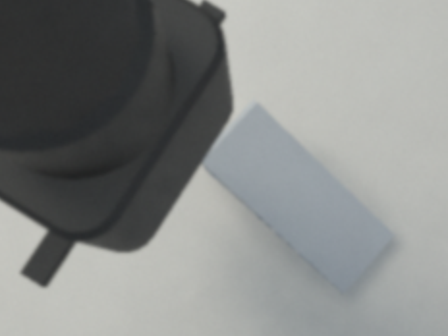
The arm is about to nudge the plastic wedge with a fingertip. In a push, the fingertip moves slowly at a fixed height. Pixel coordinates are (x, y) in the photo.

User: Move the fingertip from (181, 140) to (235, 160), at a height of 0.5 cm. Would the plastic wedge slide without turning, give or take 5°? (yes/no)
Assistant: yes
